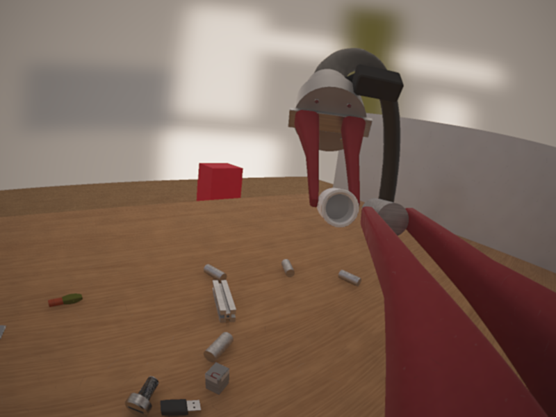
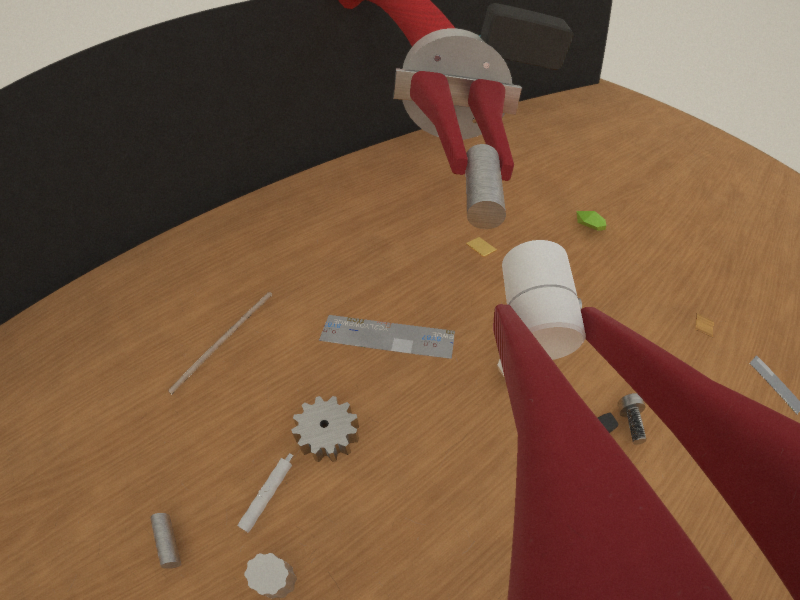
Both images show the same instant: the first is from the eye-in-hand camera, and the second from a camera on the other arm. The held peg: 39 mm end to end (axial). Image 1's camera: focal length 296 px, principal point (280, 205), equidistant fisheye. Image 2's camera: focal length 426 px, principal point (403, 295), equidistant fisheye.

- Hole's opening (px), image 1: (340, 208)
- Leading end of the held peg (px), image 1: (374, 211)
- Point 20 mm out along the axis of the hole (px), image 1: (345, 211)
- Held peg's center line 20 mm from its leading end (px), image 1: (382, 215)
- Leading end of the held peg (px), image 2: (486, 215)
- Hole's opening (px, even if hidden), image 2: (534, 262)
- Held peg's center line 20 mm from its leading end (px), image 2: (484, 183)
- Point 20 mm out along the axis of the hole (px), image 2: (526, 223)
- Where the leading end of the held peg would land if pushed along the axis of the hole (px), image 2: (491, 256)
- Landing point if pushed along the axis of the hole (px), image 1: (365, 208)

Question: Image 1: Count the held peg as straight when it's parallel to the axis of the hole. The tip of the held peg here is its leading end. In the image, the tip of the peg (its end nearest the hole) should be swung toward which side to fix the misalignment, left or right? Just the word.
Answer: left

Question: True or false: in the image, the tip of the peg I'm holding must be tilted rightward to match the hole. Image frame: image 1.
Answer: False

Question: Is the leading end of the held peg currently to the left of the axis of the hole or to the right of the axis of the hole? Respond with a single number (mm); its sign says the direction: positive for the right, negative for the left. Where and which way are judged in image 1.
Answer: 17

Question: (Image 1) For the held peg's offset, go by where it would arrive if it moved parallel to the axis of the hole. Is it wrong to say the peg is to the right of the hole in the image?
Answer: No

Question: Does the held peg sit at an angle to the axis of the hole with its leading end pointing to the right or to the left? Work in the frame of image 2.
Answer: Left
